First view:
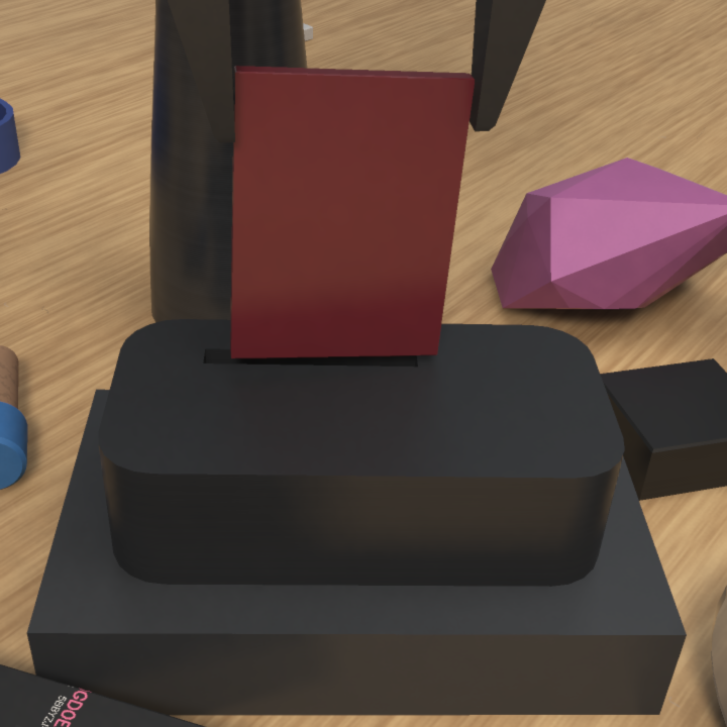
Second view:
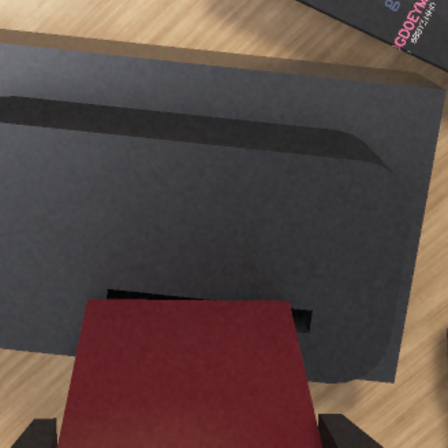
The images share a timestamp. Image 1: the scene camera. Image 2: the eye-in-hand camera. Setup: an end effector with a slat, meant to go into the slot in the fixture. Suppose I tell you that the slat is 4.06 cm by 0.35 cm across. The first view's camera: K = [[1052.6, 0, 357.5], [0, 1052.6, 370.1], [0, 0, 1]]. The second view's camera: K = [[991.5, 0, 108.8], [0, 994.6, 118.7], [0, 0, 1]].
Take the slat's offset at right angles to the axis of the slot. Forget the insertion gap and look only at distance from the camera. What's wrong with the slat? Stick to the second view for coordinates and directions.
Too close to the camera.
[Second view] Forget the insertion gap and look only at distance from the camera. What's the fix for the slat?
Move it away from the camera.
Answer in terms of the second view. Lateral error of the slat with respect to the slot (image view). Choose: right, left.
Left
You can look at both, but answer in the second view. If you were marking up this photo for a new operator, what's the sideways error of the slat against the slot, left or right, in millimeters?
Left, 4.1 mm
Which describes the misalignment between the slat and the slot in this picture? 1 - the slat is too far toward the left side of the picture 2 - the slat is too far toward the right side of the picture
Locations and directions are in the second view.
1
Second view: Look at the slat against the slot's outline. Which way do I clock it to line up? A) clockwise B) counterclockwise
A
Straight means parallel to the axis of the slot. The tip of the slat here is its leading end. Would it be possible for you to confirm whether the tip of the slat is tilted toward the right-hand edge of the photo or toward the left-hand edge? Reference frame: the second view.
It is tilted toward the right-hand edge.
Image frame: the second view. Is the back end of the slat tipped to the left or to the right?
left
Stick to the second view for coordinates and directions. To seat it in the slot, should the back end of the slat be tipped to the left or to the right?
right
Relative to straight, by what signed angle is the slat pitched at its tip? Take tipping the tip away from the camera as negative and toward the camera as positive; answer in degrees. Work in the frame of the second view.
+3°
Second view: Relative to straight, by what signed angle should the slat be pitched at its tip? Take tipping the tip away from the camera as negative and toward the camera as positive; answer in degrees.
-3°
